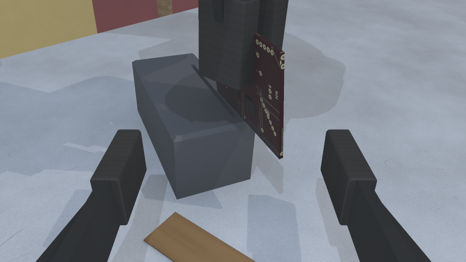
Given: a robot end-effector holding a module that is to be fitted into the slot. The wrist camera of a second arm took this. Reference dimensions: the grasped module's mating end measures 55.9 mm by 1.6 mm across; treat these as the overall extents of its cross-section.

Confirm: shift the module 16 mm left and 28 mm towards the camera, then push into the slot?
Not yet. That move goes the wrong way. Tilt the module's upper end 7° right and 3° away from the camera, pivoting on its bottom. Move the module 16 mm left and 28 mm away from the camera. Then push it straight in.

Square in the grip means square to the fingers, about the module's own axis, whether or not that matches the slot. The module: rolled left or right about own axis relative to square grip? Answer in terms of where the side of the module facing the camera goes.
Left
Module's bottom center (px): (245, 120)
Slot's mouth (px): (211, 87)
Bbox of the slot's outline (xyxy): [190, 64, 236, 117]
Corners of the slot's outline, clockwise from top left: (190, 65), (193, 64), (236, 116), (232, 117)
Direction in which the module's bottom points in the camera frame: [0.07, 0.78, 0.62]
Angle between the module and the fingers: 8°
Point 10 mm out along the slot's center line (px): (211, 69)
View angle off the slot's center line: 62°

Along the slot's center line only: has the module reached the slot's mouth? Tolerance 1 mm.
Yes
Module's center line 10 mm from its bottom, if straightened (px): (247, 99)
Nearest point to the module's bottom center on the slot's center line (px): (211, 87)
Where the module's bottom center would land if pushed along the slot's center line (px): (245, 120)
